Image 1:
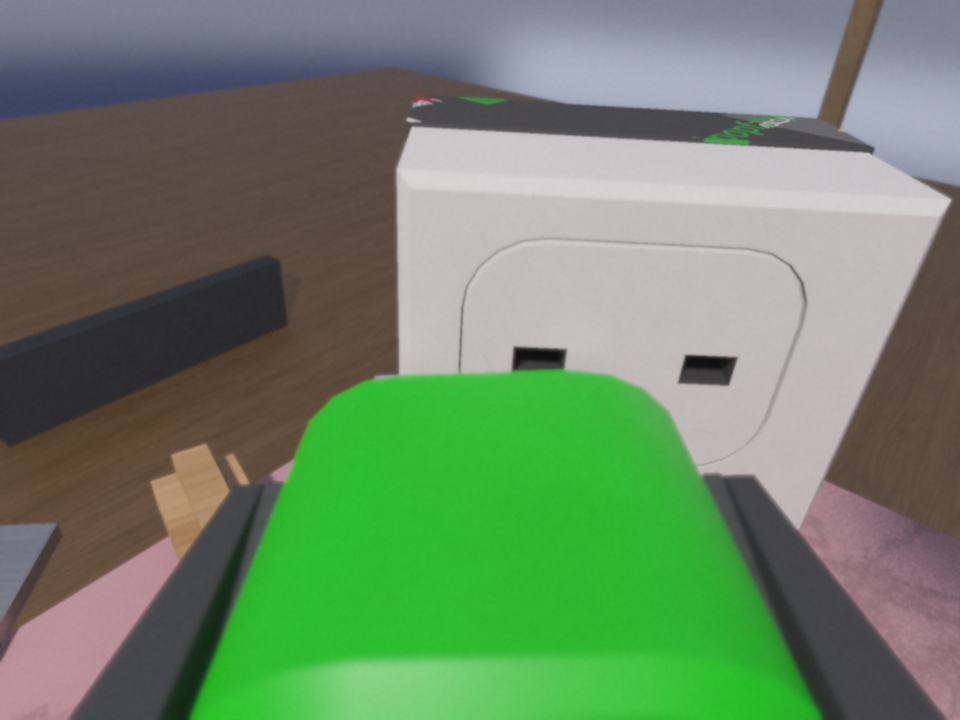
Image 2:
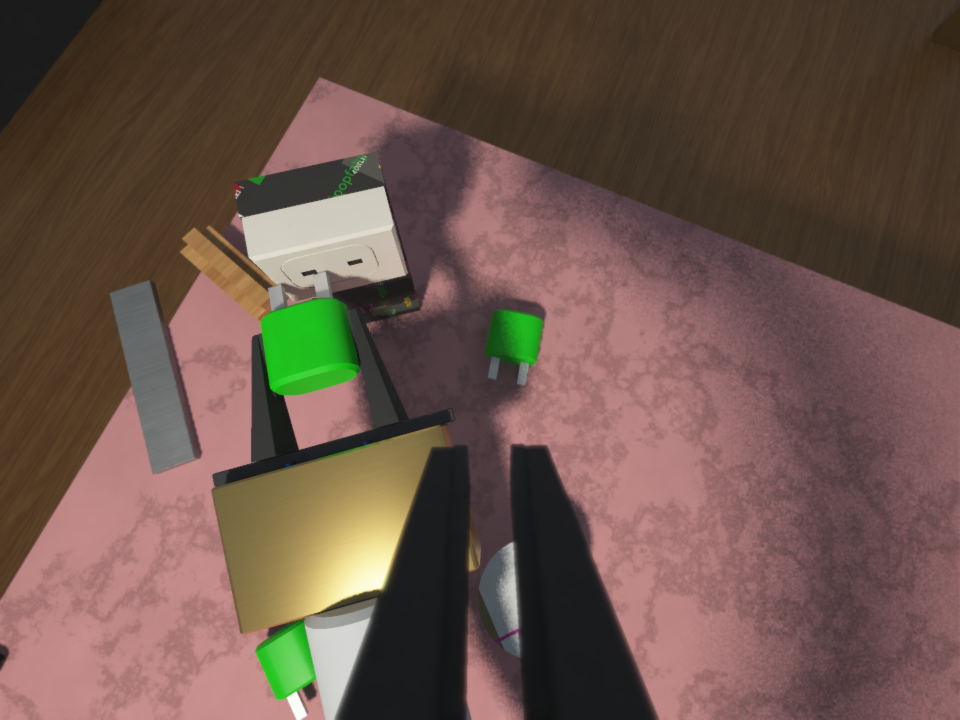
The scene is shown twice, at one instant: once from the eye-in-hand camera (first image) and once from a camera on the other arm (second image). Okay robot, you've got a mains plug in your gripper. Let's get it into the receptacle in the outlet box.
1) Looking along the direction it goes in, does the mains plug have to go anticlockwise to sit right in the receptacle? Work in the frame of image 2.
No
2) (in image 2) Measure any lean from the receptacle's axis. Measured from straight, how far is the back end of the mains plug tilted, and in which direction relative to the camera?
5°, toward the camera
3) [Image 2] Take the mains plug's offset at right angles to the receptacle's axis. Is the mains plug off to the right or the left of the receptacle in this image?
The left
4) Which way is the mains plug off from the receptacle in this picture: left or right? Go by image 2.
left
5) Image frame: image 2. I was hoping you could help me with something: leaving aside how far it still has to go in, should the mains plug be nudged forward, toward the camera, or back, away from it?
forward
